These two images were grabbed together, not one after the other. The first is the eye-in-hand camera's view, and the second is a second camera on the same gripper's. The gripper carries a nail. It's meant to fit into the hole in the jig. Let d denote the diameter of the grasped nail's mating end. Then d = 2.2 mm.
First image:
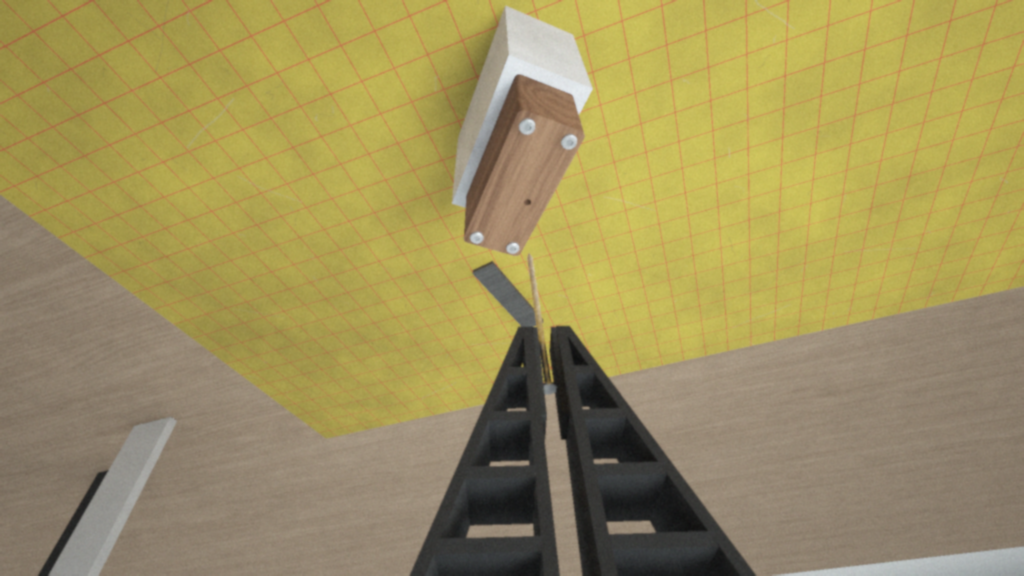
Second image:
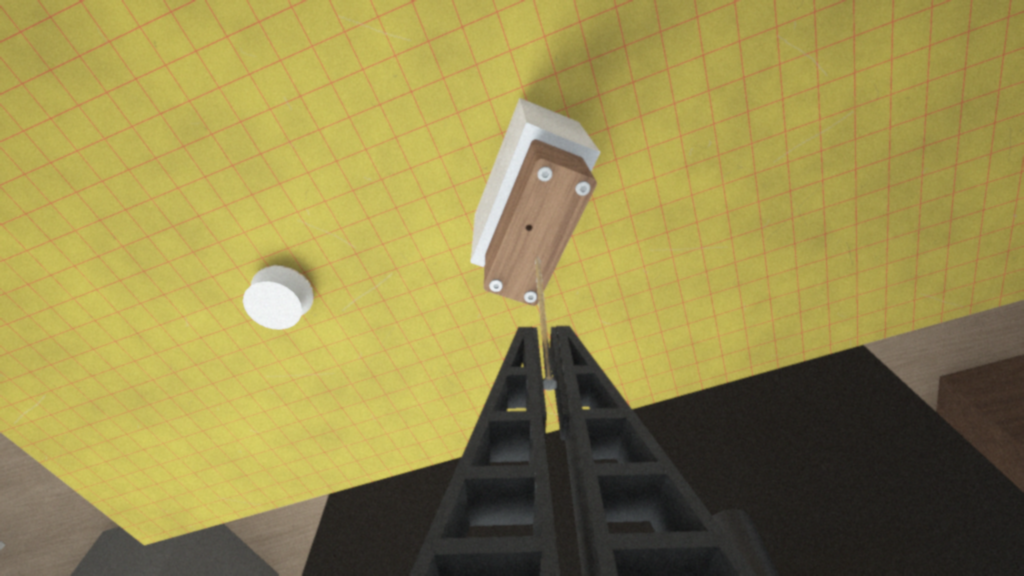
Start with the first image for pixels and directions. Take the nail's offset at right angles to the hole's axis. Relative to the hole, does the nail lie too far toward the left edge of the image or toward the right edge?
It lies too far toward the left edge.
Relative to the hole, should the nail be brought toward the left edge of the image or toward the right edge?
It should be brought toward the right edge.
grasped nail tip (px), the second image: [537, 256]
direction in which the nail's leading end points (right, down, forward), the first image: [-0.05, -0.62, 0.78]
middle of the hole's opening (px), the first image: [527, 202]
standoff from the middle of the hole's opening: 32.7 mm
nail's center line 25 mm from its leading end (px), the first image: [534, 292]
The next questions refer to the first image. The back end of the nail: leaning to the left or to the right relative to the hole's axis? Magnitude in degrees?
2 degrees right
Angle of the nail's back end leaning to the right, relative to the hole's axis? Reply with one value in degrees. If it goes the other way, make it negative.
2
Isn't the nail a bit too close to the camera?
No
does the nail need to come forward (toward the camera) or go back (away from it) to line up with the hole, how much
forward, 1.6 mm
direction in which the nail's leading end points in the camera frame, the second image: [0.00, -0.58, 0.81]
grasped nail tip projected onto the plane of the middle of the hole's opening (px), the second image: [531, 224]
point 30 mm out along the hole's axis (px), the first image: [531, 245]
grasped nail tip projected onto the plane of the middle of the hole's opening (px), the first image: [524, 205]
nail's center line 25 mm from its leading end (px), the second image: [540, 293]
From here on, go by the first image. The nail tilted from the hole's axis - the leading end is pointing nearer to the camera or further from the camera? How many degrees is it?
6 degrees further
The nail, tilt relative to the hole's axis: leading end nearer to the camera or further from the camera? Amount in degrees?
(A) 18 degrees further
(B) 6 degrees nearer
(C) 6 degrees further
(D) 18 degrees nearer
C
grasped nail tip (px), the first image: [528, 253]
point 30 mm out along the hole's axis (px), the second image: [533, 256]
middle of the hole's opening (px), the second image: [529, 227]
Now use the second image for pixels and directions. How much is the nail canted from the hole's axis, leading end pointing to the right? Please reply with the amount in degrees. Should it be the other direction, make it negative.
2
